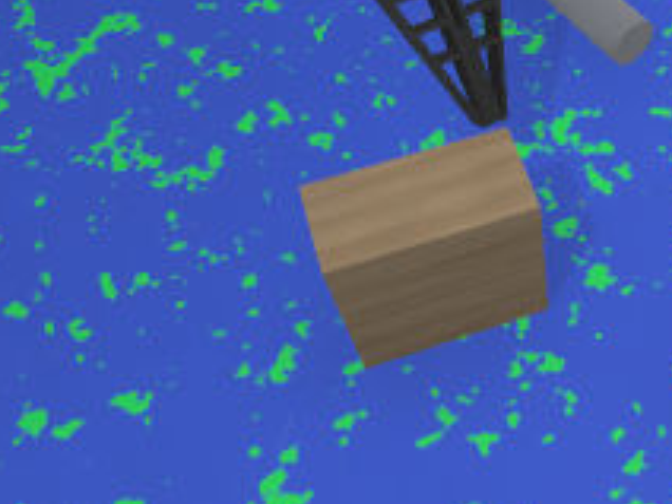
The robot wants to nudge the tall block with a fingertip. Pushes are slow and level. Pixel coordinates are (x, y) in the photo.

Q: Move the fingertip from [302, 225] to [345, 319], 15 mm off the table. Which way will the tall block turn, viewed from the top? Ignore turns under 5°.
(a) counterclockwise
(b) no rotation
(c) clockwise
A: a
